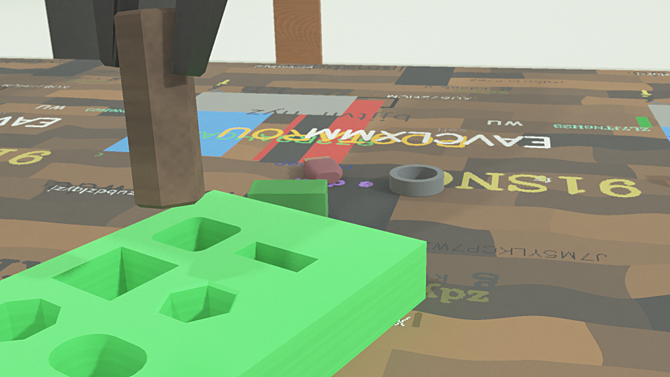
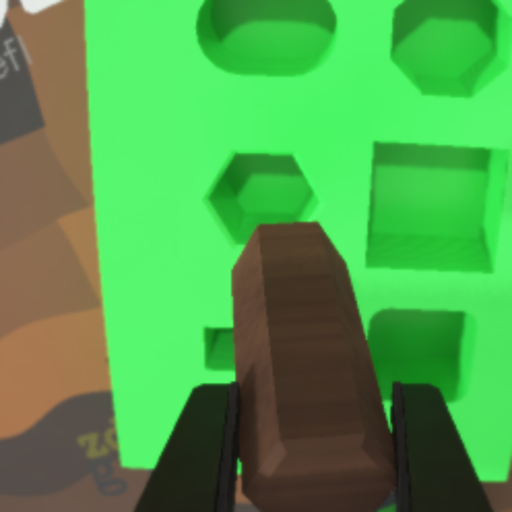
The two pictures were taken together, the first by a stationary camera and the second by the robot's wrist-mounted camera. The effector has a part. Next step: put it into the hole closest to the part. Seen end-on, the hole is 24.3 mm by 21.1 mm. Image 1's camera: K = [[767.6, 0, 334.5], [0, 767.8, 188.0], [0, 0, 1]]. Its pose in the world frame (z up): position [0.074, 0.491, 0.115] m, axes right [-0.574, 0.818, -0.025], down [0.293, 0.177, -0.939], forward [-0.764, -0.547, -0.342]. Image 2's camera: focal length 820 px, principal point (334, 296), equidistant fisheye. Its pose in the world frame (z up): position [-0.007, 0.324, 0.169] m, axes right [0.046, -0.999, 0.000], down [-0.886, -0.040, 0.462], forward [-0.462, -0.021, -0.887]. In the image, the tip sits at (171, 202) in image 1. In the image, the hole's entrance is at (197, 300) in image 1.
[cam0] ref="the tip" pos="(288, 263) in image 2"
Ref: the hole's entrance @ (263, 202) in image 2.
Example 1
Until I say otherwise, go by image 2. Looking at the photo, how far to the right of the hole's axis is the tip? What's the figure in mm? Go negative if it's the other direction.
+6.9
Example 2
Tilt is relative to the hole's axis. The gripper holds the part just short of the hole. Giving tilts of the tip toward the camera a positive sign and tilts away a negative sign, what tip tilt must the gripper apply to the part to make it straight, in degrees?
-6°
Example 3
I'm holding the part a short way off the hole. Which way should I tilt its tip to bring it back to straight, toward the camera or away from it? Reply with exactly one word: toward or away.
away
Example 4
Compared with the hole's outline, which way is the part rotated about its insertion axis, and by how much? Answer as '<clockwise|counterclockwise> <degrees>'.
counterclockwise 3
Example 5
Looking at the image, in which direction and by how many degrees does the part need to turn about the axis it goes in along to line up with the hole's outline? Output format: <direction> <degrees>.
clockwise 3
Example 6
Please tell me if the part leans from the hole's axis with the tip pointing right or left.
left
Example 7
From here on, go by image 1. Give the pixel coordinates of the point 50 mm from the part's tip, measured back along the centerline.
(153, 29)
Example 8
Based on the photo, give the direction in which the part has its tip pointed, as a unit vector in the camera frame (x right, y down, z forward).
[0.07, 0.98, 0.18]
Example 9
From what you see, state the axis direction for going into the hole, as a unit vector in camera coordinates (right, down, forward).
[0.03, 0.94, 0.34]
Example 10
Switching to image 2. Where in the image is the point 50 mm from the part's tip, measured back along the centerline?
(319, 465)
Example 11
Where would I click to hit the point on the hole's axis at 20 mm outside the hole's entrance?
(255, 239)
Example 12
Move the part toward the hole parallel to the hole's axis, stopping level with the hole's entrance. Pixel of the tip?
(295, 202)
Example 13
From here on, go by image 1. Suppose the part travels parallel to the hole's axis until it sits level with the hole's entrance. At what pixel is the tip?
(181, 295)
